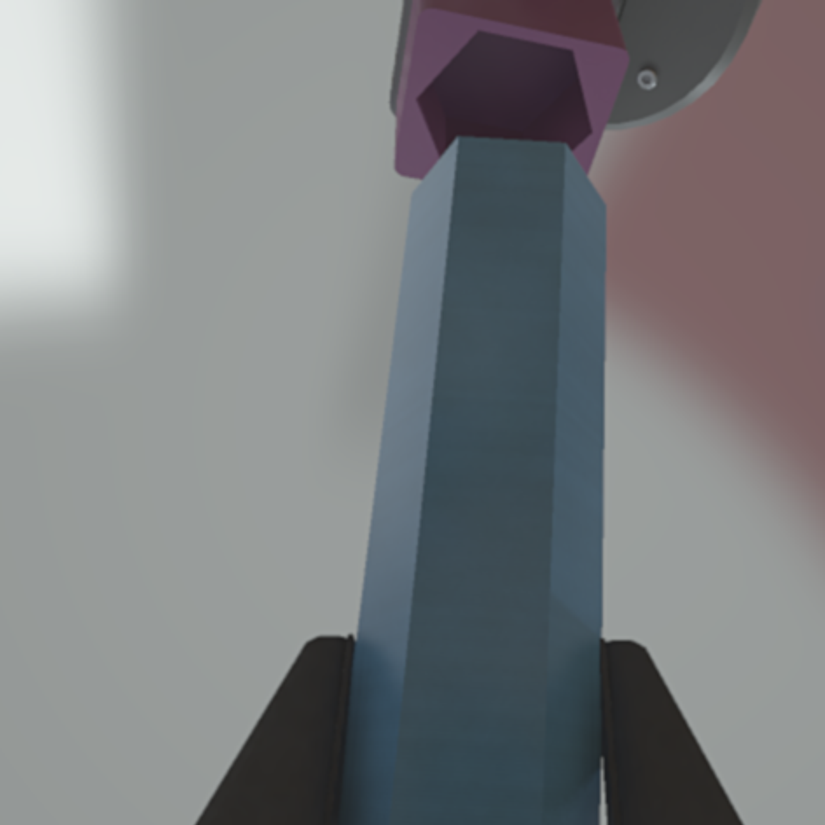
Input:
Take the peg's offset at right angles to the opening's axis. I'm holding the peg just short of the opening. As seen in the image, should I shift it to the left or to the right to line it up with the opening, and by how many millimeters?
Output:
To the right, 1 mm

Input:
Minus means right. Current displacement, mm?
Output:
1 mm

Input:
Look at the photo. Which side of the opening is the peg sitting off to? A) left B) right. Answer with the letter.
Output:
A

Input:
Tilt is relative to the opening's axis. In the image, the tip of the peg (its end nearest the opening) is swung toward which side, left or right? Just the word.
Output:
right

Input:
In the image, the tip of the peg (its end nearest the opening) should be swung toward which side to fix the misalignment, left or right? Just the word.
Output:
left

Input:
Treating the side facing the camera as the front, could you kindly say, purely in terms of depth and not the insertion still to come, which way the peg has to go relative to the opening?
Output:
Toward the back

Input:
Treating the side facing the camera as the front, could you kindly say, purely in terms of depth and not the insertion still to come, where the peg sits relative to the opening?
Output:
In front of it

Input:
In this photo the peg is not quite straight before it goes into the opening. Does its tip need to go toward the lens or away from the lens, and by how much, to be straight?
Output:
Away from the lens, 15°

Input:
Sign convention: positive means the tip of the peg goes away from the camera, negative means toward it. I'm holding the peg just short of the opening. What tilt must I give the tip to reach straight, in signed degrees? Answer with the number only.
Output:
15

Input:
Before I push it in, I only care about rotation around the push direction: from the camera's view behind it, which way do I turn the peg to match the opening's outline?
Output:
Clockwise
